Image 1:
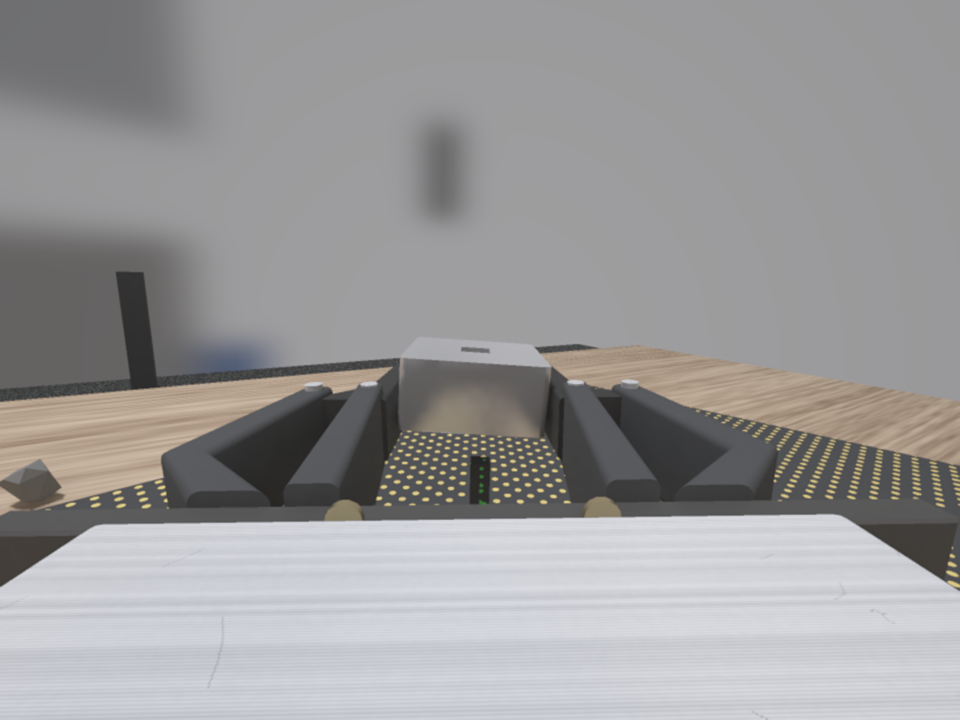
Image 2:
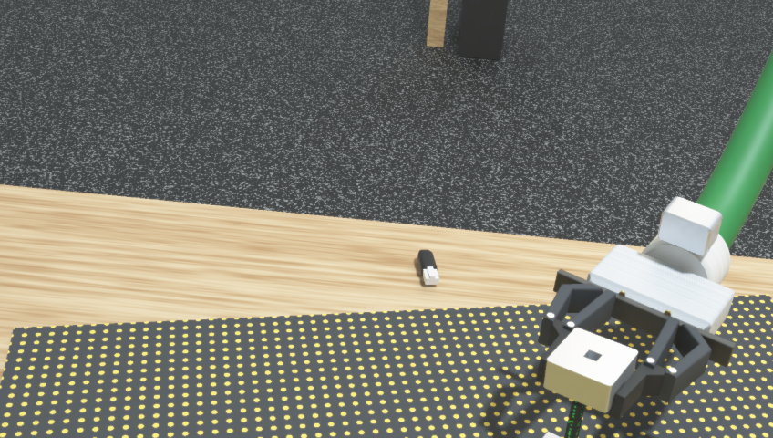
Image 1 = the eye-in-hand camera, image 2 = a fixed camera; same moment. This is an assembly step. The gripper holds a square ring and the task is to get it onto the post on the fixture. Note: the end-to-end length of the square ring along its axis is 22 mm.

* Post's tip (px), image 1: (480, 460)
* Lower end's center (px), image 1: (471, 411)
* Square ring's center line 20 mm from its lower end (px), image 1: (475, 354)
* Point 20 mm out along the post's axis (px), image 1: (481, 406)
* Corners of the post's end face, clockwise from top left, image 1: (470, 456), (489, 456), (490, 464), (470, 464)
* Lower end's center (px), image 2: (588, 382)
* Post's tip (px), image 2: (578, 402)
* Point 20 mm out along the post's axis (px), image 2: (583, 378)
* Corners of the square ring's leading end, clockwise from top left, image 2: (572, 353), (633, 378), (606, 414), (542, 387)
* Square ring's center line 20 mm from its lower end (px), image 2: (592, 357)
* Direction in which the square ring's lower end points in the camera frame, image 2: [-0.03, 0.87, 0.49]
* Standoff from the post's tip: 18.0 mm
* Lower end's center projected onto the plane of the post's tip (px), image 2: (583, 404)
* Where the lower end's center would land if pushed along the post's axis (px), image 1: (470, 460)
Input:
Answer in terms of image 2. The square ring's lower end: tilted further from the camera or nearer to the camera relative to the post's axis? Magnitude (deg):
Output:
Nearer, 1°
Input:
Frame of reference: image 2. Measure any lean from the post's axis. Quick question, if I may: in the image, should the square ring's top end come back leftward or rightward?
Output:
It should come back 2° rightward.
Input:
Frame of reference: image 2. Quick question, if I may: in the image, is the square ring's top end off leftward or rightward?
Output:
It is off 2° leftward.
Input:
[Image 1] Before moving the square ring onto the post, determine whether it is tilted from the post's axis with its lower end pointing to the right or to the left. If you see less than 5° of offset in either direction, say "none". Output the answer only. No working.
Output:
none
